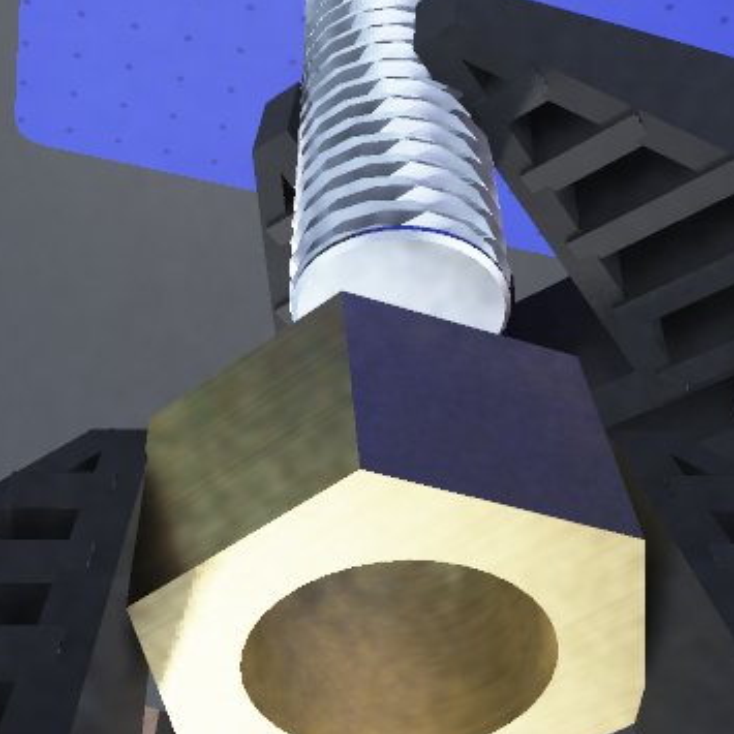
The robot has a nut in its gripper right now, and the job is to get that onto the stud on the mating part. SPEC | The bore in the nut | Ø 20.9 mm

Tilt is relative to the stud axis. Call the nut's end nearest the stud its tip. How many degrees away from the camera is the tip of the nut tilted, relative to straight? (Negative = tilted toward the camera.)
9°
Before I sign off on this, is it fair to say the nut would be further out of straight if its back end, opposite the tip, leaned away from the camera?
No
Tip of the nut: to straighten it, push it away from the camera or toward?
Toward
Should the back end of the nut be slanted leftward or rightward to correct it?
It should be slanted leftward.
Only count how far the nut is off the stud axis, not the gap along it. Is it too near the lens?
No
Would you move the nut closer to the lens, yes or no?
Yes
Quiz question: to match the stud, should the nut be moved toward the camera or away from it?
Toward it
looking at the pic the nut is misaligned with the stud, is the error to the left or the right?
to the left
